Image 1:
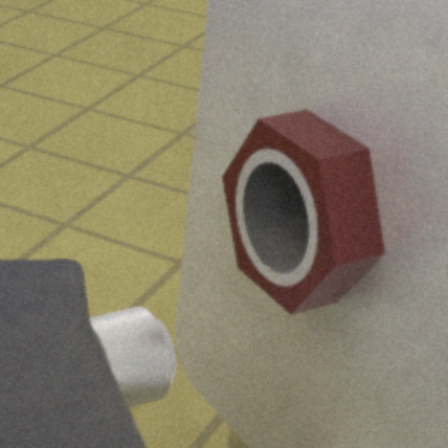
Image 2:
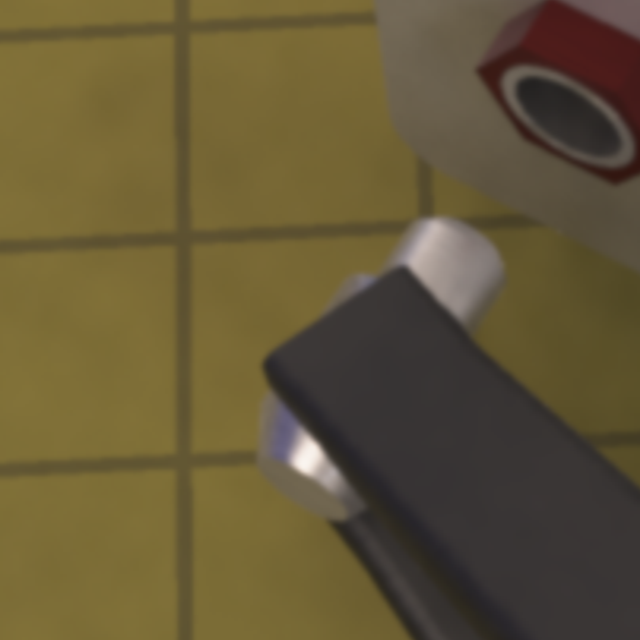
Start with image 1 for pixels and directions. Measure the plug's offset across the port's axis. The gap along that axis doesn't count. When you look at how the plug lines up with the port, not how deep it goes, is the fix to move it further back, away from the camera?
No
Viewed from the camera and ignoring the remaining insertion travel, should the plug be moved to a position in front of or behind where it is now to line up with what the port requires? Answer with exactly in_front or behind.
in_front
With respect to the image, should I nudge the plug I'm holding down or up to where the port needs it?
up
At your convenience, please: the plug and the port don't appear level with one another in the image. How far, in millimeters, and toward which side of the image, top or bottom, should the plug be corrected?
Toward the top, 14.5 mm
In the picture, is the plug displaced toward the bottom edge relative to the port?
Yes
